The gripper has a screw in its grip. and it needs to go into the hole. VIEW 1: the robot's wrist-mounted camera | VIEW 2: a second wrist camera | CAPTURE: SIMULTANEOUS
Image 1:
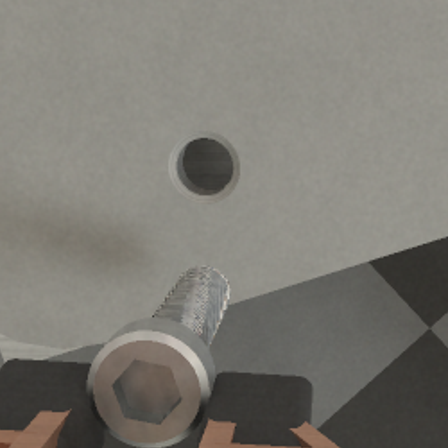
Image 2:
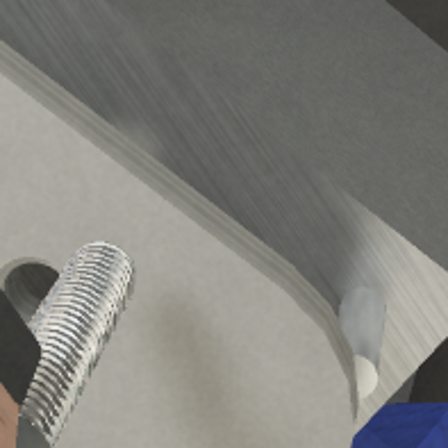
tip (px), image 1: (203, 292)
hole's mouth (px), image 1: (204, 167)
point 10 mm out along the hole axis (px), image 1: (194, 176)
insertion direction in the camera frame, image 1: [-0.02, -0.28, 0.96]
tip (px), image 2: (103, 273)
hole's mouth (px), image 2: (34, 298)
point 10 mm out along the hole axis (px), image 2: (5, 341)
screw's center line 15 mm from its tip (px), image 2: (61, 345)
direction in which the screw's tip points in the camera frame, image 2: [0.10, -0.46, 0.88]
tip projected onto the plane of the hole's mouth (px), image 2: (130, 226)
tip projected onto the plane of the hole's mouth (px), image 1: (214, 273)
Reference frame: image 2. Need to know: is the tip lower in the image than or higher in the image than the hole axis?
higher
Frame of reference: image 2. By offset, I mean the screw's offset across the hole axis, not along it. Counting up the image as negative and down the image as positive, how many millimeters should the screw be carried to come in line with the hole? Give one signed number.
+7.4 mm
